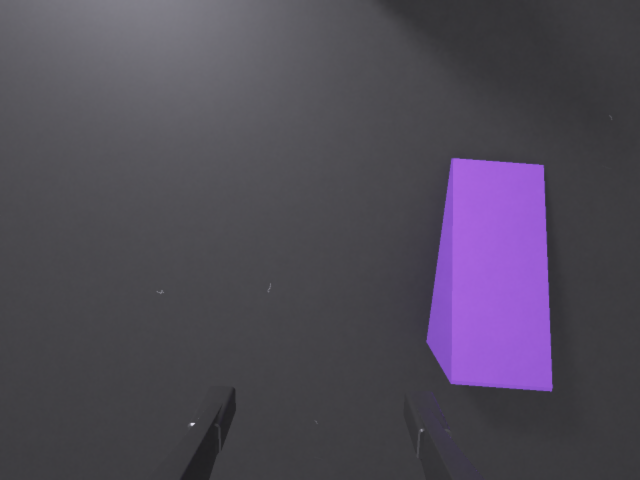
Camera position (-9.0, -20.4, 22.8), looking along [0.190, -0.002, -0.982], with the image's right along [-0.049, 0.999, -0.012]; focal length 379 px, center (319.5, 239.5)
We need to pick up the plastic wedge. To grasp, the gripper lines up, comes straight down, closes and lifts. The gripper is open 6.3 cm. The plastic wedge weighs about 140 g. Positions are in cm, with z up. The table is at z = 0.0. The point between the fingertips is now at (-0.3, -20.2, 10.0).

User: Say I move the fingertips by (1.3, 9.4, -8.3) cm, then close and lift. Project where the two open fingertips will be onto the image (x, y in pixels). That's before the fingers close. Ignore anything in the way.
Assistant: (425, 344) and (531, 346)

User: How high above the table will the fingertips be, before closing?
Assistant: 1.7 cm

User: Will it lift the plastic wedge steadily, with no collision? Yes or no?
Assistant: Yes

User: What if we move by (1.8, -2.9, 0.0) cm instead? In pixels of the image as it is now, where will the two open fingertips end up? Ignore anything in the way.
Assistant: (160, 438) and (323, 442)

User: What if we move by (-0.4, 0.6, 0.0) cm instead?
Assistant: (250, 391) and (419, 395)
